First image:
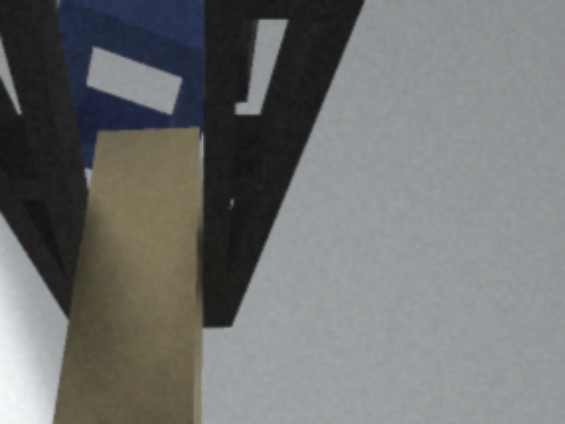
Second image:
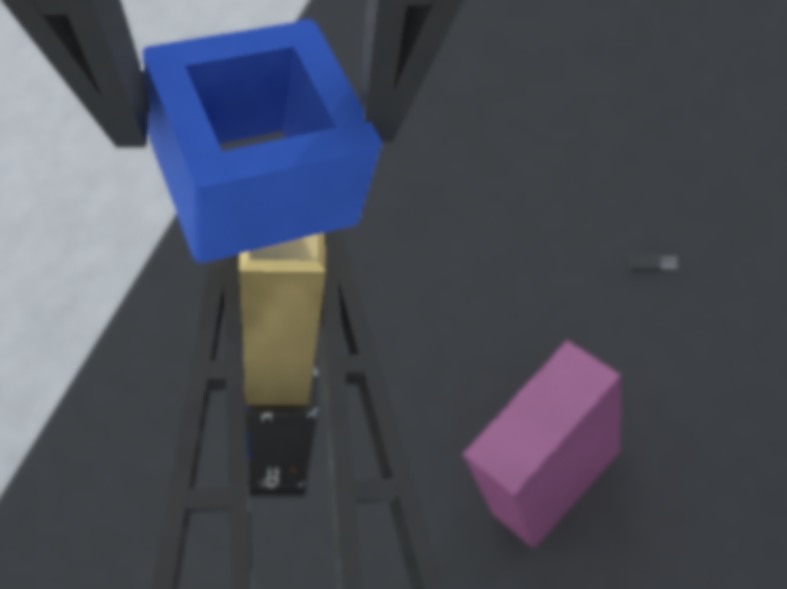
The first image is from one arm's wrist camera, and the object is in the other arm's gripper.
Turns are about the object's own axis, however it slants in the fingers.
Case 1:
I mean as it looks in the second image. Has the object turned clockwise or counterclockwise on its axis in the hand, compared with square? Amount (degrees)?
counterclockwise, 20.5°

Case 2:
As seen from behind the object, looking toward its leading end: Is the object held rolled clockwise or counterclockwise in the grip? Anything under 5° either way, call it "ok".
counterclockwise

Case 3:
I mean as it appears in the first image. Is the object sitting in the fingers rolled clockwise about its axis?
yes
